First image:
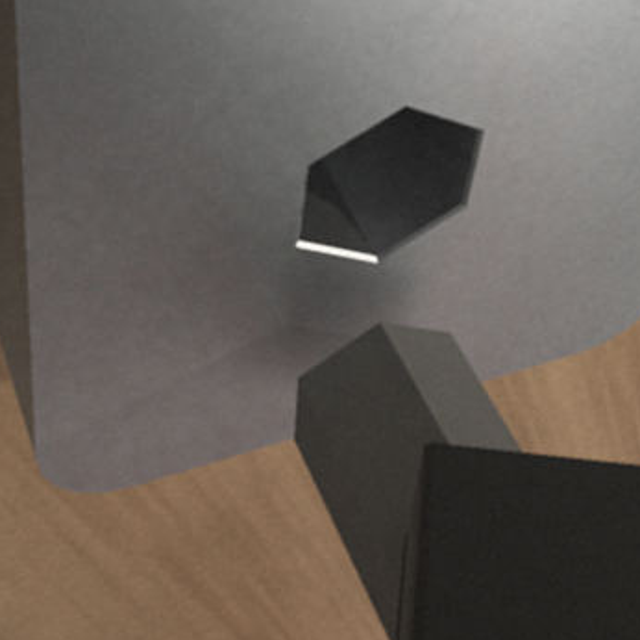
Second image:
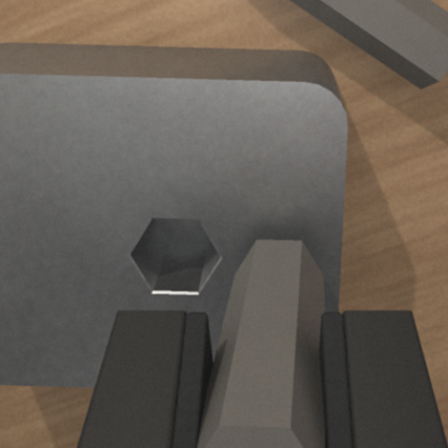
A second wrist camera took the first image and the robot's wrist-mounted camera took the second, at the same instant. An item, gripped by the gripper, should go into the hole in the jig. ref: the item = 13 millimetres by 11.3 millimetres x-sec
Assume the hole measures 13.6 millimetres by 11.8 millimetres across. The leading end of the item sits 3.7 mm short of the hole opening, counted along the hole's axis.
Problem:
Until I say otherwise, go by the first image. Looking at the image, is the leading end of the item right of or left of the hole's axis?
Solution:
Left
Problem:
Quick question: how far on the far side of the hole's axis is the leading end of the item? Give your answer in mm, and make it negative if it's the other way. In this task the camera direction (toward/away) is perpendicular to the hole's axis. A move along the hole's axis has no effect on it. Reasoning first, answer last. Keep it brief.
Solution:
The first image: tip at (372, 385), hole at (390, 187)
The second image: tip at (279, 276), hole at (175, 256)
Let g be the gap along the axis, d the offset away from the first image's camera, and s the offset to the right in the first image
s ≈ -7.3 mm
In the first image it looks 11.3 mm out along the axis: 0.78 g + 0.62 d + 0.03 s = 11.3
In the second image it looks -1.5 mm out along the axis: 0.46 g - 0.59 d - 0.67 s = -1.5
Solving: g = 3.8 mm, d = 13.8 mm
=> 13.8
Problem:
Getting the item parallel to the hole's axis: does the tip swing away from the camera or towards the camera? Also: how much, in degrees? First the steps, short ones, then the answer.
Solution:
Tip at (372, 385)
10 mm back along its center line: (432, 497)
If it were straight, that would be at (431, 502)
The difference has a component of 3.3 px towards the camera
At about 7.07 px/mm, that's 3.3 / 7.07 = 0.5 mm
Its back end leans asin(0.5 / 10) = 3° that way, so its tip points away from the camera
=> 3° towards
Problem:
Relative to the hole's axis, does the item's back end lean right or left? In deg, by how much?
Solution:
1° right
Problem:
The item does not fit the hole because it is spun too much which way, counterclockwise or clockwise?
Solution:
counterclockwise
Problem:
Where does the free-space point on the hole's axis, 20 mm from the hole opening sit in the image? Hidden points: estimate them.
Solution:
(532, 429)
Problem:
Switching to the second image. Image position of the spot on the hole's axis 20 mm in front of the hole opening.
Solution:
(151, 330)
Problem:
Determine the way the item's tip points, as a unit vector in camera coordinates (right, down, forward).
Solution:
[0.06, -0.22, 0.97]
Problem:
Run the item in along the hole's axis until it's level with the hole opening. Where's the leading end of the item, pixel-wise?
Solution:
(279, 264)
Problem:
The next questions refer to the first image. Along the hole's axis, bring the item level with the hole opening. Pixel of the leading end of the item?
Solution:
(352, 346)
